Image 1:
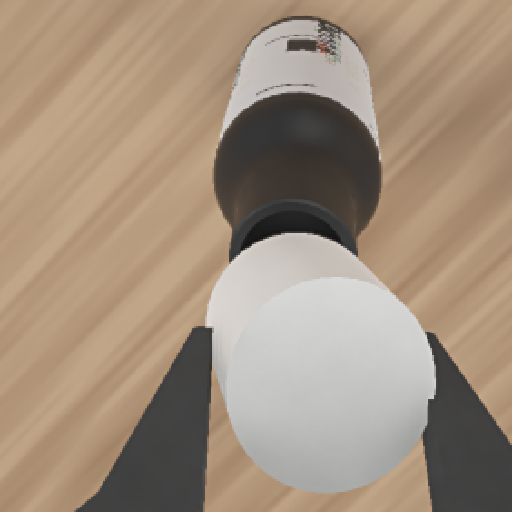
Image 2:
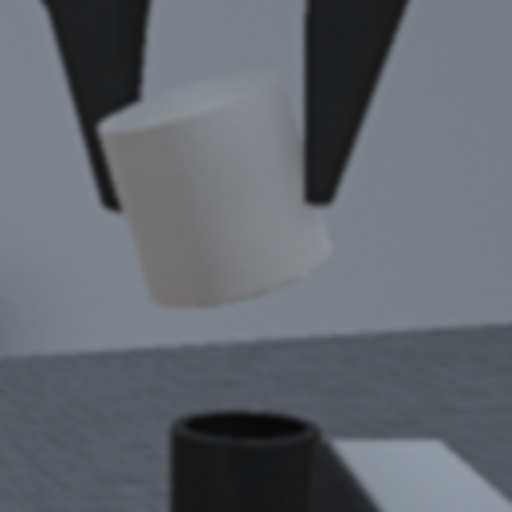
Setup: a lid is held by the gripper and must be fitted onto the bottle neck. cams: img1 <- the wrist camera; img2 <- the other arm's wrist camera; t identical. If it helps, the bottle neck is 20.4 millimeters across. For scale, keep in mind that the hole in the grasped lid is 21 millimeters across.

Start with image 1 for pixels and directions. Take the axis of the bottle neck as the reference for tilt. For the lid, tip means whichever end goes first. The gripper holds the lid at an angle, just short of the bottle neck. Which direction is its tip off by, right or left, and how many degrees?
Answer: Left, 11.0 degrees
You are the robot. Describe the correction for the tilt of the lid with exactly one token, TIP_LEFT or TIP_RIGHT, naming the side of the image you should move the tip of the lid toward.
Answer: TIP_RIGHT
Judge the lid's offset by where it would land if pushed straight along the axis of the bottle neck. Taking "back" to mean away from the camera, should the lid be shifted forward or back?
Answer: back
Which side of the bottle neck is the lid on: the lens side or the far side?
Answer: the lens side
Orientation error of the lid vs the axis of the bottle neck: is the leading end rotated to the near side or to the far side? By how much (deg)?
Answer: 14.6 deg to the far side
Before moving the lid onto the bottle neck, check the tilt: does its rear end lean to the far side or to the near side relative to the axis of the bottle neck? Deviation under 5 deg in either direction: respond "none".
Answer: near side
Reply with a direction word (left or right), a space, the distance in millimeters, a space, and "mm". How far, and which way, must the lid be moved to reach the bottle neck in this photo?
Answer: left 0.7 mm
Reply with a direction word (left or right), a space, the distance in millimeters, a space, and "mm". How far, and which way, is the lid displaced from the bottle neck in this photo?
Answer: right 0.7 mm
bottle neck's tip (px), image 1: [292, 260]
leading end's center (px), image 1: [294, 322]
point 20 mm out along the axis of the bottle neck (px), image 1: [289, 328]
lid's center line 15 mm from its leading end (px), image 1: [316, 358]
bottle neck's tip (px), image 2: [245, 425]
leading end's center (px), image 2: [238, 273]
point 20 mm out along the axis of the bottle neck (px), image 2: [247, 280]
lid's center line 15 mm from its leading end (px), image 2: [208, 167]
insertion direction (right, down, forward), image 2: [0.02, 0.99, 0.17]
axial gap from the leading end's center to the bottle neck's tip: 21.2 mm
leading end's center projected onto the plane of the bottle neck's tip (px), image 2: [235, 427]
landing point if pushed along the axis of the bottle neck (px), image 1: [297, 250]
